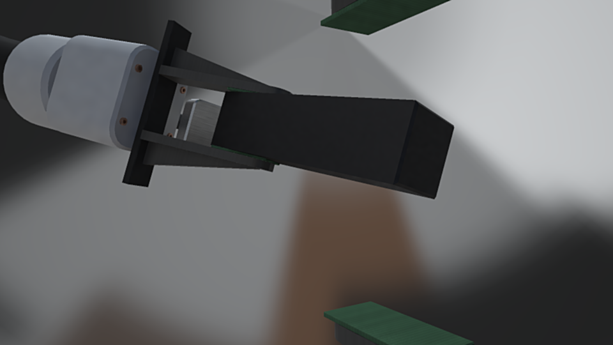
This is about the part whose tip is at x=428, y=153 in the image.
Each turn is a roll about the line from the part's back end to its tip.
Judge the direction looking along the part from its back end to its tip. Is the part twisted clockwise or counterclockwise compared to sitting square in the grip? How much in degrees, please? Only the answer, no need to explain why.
0°
